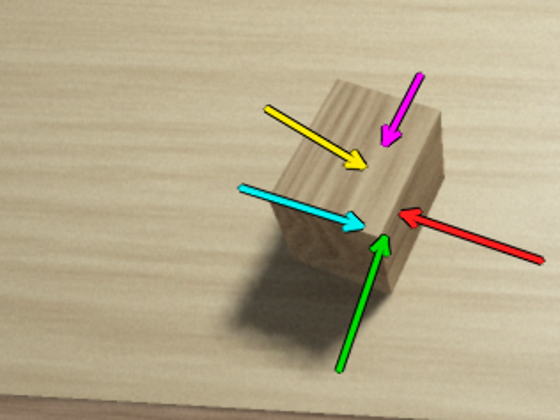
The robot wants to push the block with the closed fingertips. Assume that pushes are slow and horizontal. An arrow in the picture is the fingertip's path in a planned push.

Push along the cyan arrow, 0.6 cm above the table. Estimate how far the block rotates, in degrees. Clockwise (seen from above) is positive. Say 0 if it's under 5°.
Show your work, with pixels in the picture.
The push goes from (241, 188) to (360, 225).
In the picture, it goes mostly right.
The center of mass is at (364, 187). Projected to the push's height, it's at (368, 205).
The push's line passes below the center of mass.
Pushing right, below the center of mass, turns it counterclockwise.
Answer: -31
